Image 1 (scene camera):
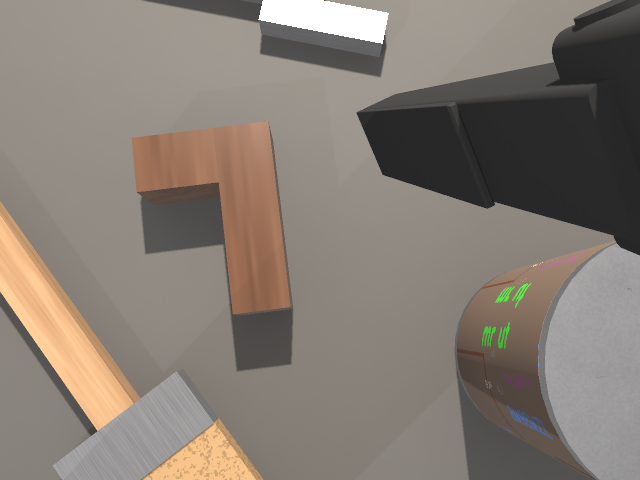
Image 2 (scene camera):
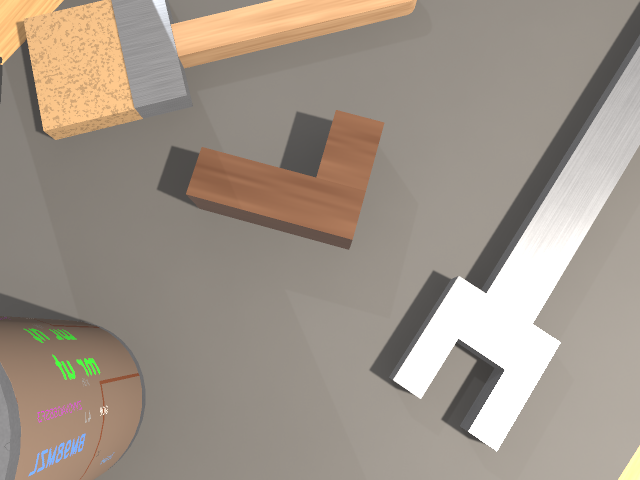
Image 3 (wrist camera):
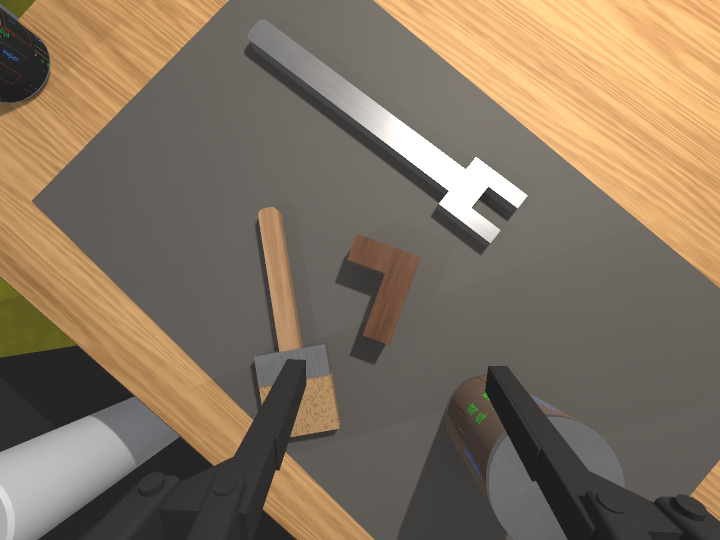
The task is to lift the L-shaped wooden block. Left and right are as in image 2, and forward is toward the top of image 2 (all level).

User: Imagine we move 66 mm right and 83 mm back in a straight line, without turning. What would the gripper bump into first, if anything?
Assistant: Nothing
